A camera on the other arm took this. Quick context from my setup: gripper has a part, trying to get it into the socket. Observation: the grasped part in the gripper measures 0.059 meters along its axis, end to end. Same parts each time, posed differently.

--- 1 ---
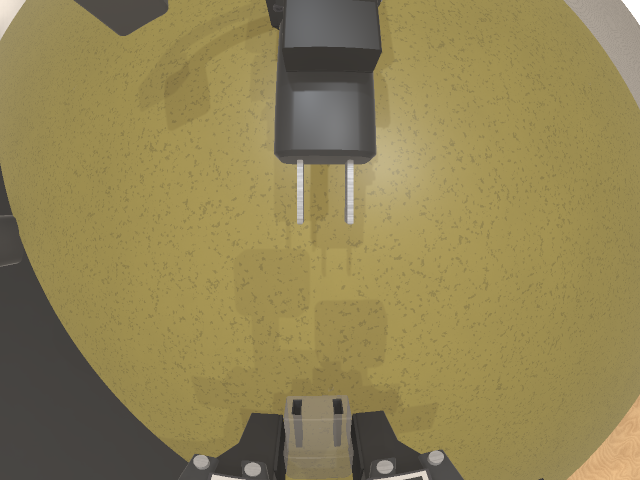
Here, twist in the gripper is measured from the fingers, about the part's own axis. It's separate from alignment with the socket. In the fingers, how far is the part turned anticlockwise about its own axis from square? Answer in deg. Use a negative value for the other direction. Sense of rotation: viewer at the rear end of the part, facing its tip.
0
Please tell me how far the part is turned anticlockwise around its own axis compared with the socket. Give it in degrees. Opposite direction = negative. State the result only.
0
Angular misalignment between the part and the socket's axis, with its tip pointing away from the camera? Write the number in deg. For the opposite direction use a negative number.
3
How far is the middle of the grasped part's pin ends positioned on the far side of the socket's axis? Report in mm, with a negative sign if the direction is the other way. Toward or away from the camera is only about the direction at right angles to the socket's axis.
3.9
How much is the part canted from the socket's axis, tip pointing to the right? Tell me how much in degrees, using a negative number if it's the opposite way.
-1
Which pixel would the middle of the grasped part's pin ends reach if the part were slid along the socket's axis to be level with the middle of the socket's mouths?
(325, 399)
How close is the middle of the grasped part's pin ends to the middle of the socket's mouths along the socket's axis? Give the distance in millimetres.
55.8 mm

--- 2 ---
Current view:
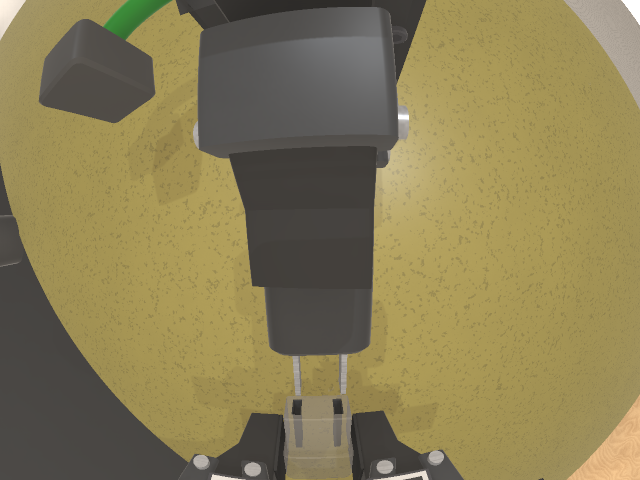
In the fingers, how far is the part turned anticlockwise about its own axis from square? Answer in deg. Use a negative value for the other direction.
8
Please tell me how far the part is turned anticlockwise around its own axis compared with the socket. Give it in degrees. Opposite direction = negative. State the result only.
1
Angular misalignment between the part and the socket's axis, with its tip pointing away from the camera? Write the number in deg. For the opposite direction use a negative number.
1
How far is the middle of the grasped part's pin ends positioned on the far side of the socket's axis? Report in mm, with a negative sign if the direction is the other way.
-1.5
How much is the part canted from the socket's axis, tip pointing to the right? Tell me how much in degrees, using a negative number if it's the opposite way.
0
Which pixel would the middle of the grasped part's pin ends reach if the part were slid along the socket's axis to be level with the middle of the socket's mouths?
(320, 409)
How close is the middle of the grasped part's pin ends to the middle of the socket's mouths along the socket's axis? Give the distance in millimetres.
8.4 mm

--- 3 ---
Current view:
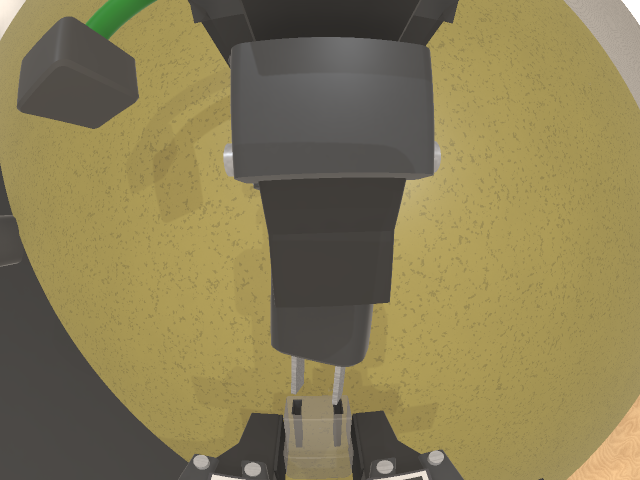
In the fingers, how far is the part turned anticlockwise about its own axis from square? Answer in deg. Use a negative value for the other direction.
-21
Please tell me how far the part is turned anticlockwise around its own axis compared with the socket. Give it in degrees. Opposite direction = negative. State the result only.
-21
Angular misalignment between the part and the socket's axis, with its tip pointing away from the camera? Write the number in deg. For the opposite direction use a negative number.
0
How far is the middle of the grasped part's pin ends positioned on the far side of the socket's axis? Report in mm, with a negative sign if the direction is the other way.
0.0
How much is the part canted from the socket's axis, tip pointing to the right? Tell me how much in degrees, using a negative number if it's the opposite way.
-4
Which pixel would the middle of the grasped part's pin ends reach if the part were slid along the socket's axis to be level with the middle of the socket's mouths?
(317, 406)
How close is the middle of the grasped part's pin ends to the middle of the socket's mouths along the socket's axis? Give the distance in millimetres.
5.2 mm

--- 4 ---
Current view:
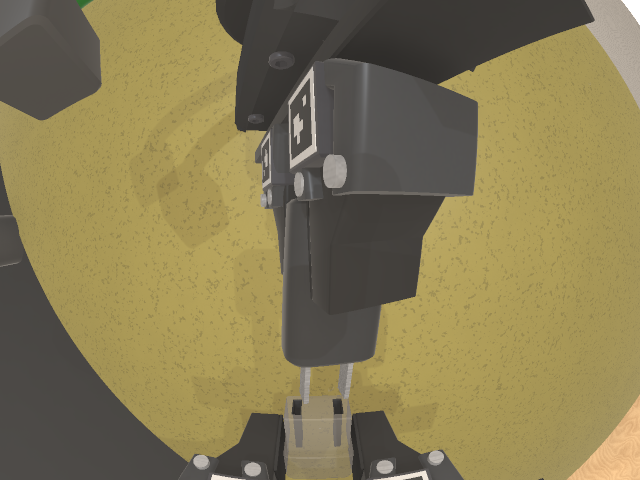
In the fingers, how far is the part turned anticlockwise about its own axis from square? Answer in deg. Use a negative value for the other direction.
-6
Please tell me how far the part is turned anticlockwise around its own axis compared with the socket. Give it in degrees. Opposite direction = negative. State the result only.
14
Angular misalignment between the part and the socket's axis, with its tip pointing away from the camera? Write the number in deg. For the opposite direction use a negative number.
0
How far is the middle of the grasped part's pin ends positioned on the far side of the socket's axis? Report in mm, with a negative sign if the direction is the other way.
2.3
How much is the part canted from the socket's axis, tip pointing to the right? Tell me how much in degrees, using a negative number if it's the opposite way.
-4
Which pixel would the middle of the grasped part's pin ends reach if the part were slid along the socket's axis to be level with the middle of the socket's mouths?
(323, 402)
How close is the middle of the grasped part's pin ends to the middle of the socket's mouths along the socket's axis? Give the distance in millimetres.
2.6 mm

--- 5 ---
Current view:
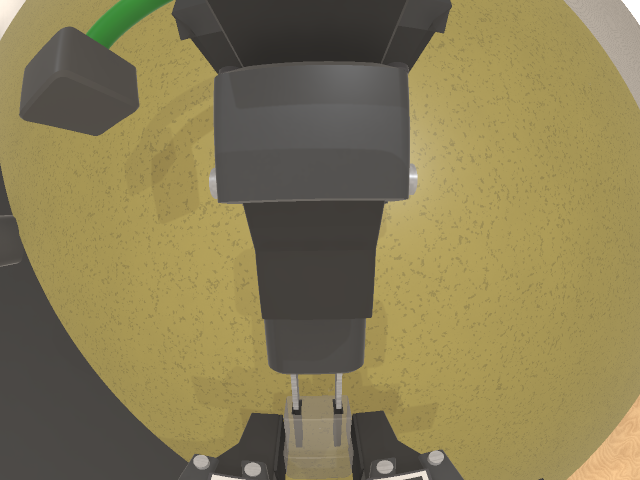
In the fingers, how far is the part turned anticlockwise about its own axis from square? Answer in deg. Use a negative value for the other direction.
1
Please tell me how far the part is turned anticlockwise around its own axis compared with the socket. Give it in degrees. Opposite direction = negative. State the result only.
0
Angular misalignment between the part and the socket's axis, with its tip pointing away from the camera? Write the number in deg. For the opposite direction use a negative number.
0
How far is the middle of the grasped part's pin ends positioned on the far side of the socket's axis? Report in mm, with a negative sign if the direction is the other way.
-0.3
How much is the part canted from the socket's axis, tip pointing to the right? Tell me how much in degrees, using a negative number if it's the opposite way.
0
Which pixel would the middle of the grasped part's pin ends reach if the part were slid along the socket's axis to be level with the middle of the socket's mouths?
(317, 407)
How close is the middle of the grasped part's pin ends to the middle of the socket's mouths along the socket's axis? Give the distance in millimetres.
1.5 mm

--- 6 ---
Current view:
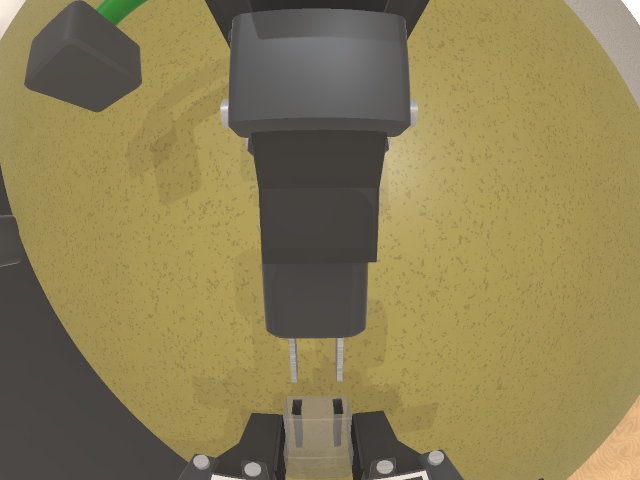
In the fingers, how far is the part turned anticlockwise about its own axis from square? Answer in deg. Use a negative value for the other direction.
0
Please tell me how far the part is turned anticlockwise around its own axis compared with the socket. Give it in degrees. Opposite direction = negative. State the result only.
0
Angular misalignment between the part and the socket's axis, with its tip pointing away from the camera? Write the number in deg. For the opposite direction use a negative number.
0
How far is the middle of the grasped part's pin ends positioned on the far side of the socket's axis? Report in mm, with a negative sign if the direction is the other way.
0.0
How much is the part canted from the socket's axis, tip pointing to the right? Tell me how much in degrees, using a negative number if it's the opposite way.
0
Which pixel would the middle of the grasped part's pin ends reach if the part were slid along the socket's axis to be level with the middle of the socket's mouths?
(317, 406)
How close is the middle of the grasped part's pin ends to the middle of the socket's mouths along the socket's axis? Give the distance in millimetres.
12.0 mm

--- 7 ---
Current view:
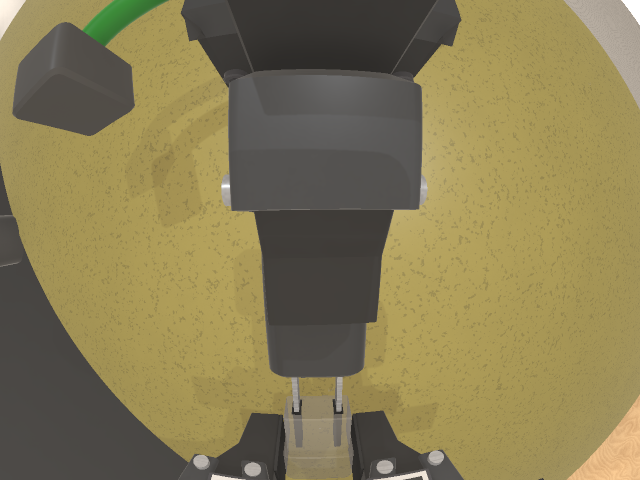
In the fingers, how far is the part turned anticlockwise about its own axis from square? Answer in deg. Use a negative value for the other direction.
-1
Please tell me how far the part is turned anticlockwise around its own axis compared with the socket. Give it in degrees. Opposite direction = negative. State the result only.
0
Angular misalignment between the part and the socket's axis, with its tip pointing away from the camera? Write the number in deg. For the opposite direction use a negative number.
0
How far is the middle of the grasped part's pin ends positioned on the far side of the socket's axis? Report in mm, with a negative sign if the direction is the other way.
0.0
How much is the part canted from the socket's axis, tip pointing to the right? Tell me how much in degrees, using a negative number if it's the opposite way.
0
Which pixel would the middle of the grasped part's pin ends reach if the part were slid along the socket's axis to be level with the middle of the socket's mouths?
(317, 406)
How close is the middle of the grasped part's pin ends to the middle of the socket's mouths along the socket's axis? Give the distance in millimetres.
0.2 mm
